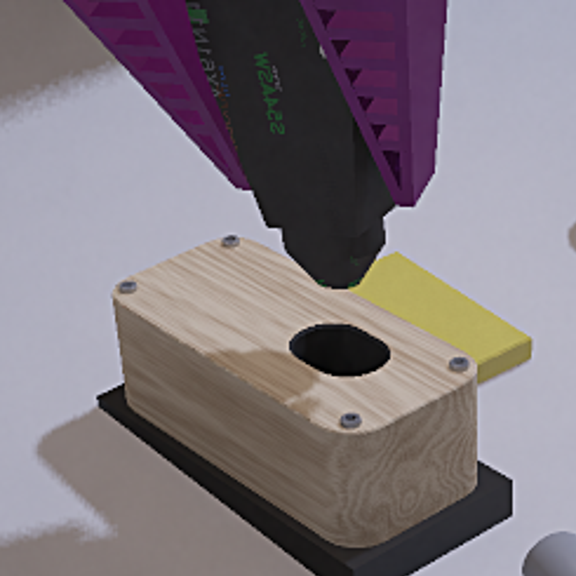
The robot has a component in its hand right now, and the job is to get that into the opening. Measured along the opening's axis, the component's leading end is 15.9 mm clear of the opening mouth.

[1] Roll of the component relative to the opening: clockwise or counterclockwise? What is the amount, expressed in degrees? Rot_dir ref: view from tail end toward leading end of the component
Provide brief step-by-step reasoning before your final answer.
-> Across its leading end, its midline runs from (320, 279) to (358, 284)
Matched to the opening, that would run from (325, 276) to (354, 287)
So it's rolled about 19° counterclockwise
Final answer: 19° counterclockwise
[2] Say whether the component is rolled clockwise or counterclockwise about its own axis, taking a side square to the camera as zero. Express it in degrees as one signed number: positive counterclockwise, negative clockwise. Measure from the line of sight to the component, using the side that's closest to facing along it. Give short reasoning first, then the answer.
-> Across its leading end, its midline runs from (320, 279) to (358, 284)
Square to the camera, that would run from (317, 285) to (361, 278)
So it's rolled about 34° clockwise
Final answer: -34
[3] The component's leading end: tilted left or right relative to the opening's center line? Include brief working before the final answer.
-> Leading end at (339, 281)
50 mm back along its center line: (309, 57)
If it were straight, that would be at (327, 63)
The difference has a component of 17.7 px left
At about 4.94 px/mm, that's 17.7 / 4.94 = 3.6 mm
Its tail end leans asin(3.6 / 50) = 4° that way, so its leading end points right
Final answer: right
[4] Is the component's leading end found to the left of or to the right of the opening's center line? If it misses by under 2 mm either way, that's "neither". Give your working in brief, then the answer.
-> Leading end at (339, 281), opening at (339, 349)
Gap along the axis ≈ 15.9 mm
Pushed straight in, it lands at (343, 344)
Its miss has a component of 3.9 px right
Scale that way ≈ 4.5 px/mm
Offset = 3.9 / 4.5 = 0.9 mm
Final answer: neither
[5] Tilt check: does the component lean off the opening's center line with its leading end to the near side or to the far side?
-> near side
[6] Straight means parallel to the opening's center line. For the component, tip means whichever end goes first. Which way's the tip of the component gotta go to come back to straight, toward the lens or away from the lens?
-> Away
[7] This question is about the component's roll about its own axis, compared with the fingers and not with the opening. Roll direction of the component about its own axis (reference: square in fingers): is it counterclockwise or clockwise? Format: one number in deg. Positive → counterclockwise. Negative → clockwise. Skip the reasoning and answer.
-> 0
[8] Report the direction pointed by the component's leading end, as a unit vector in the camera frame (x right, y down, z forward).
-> [0.15, 0.84, 0.53]
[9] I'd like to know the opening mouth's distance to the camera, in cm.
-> 42.0 cm
